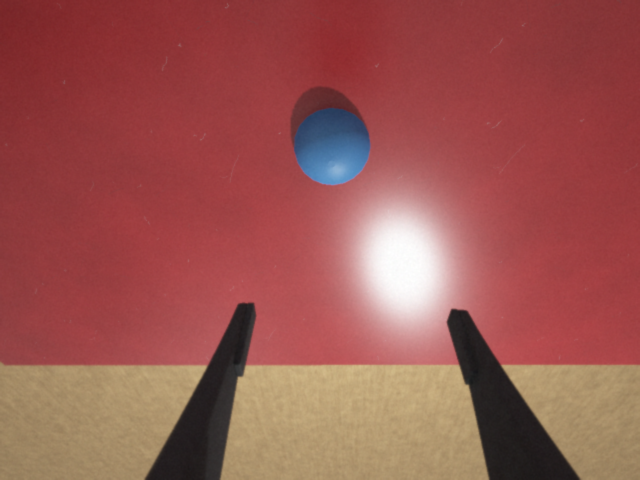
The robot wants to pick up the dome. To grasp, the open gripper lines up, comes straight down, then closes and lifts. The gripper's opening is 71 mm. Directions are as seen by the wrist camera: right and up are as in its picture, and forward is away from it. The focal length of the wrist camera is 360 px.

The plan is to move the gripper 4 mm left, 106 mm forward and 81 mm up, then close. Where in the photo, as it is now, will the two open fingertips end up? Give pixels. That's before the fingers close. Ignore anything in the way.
(277, 156) and (385, 159)

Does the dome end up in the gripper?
No

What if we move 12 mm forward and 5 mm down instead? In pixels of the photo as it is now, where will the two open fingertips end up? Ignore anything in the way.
(260, 314) and (437, 320)
